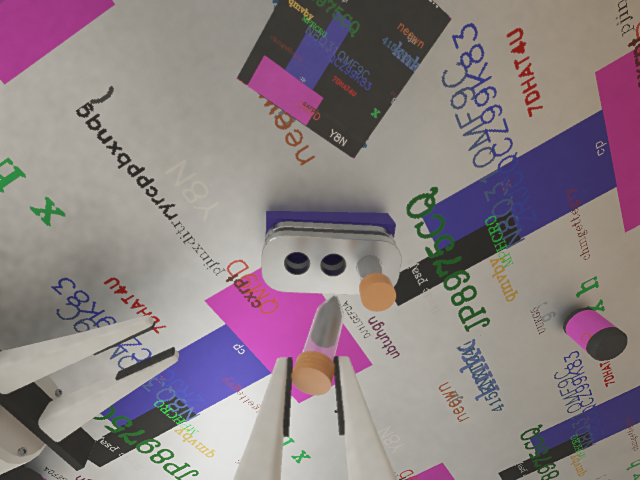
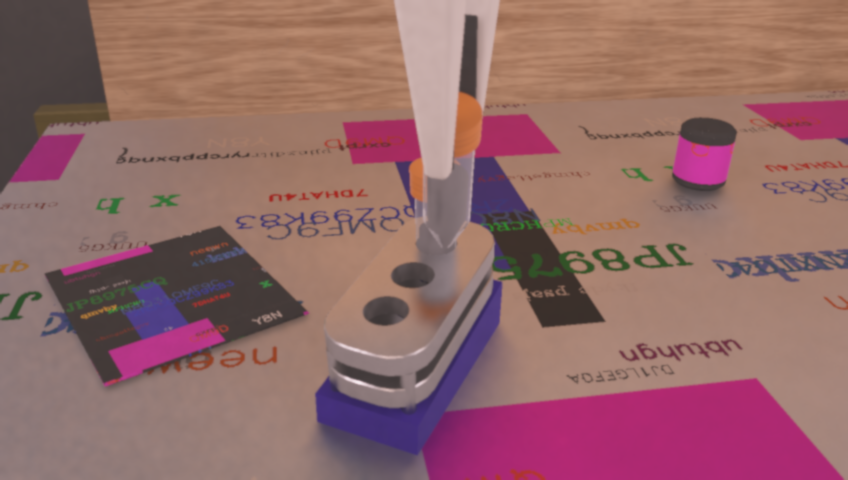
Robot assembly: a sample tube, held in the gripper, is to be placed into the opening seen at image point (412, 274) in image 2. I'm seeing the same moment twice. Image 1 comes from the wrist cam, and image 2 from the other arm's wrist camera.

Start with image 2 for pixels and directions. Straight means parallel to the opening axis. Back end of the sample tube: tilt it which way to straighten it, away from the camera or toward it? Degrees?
Away from the camera, 16°
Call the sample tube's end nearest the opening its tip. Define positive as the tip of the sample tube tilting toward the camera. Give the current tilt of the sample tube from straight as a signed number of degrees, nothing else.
-16
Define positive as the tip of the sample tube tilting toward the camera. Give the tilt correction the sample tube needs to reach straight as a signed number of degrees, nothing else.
16
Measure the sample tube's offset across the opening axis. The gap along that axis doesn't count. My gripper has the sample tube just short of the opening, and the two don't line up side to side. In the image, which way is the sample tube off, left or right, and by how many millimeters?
Right, 11 mm
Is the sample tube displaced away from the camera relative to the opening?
No
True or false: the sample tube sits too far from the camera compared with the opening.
False
